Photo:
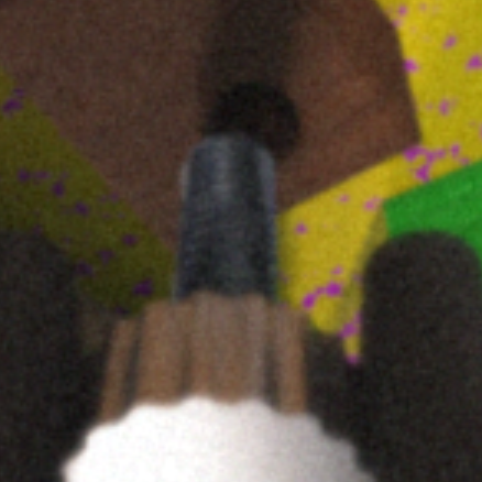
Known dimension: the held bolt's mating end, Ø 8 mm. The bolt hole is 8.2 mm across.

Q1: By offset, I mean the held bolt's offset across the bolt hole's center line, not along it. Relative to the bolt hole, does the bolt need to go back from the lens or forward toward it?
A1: Forward toward the lens, 2 mm.

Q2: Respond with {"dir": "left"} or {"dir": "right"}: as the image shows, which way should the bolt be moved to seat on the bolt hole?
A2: {"dir": "right"}

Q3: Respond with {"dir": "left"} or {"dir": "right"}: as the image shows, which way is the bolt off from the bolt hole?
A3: {"dir": "left"}
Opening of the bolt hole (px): (253, 126)
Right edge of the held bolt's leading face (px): (273, 168)
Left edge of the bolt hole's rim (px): (207, 125)
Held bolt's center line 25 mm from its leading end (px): (220, 434)
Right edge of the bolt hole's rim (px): (300, 126)
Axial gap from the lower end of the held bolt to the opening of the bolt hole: 3 mm
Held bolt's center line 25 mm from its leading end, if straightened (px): (220, 434)
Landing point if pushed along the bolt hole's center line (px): (229, 145)
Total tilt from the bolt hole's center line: 0.0°
